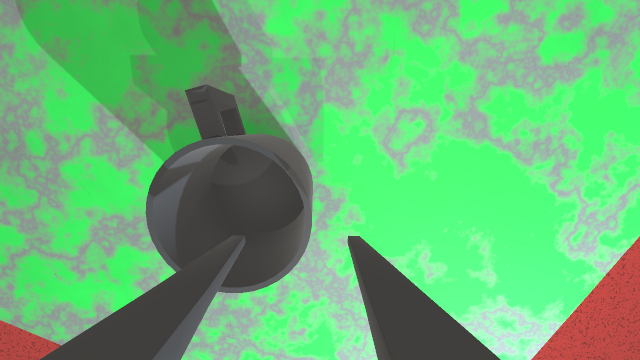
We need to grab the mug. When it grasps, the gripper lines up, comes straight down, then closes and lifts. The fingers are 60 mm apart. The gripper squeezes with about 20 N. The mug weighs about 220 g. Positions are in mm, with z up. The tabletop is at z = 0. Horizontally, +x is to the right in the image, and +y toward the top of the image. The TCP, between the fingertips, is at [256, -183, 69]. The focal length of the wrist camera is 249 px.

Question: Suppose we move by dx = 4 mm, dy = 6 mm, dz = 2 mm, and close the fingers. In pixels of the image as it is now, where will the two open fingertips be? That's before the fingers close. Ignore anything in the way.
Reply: [250, 231] and [355, 231]

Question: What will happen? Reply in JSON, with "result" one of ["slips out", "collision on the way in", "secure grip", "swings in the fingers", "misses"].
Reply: {"result": "secure grip"}
